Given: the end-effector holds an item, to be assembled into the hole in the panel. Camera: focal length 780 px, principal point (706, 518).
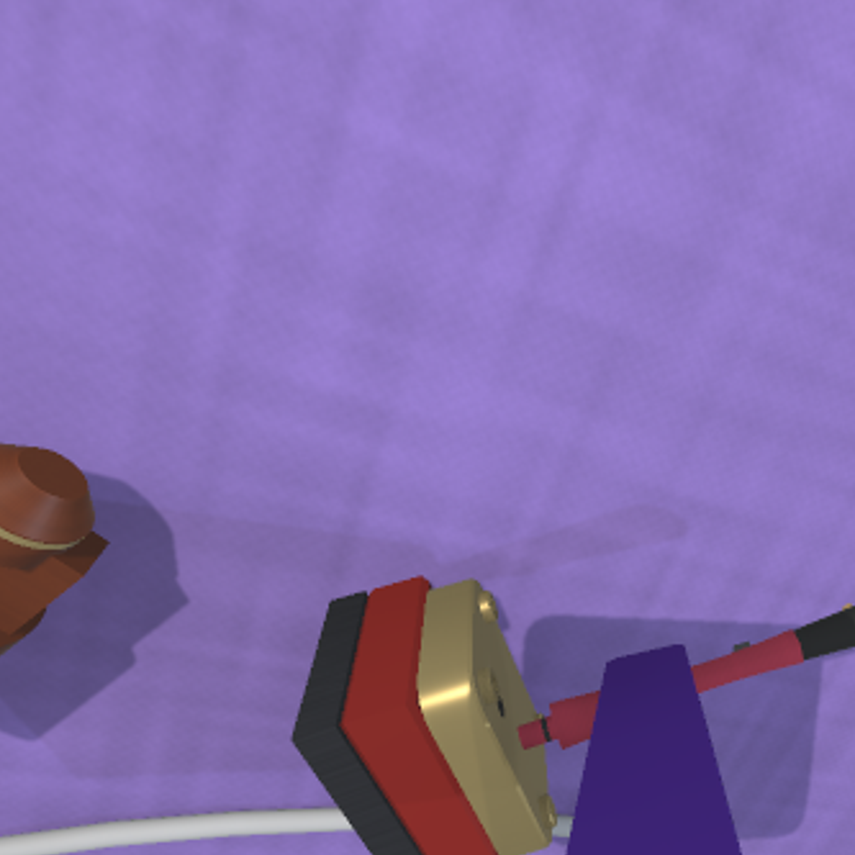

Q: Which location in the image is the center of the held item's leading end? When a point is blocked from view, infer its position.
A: (521, 738)
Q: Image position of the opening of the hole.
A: (500, 705)
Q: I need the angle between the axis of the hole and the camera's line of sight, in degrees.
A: 78
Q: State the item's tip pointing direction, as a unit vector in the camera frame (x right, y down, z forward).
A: [-0.95, 0.29, -0.13]
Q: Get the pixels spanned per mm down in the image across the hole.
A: 6.4
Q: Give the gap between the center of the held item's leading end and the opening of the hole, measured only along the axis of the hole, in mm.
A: 2
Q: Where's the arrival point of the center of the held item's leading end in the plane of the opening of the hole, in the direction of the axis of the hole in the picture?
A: (510, 741)
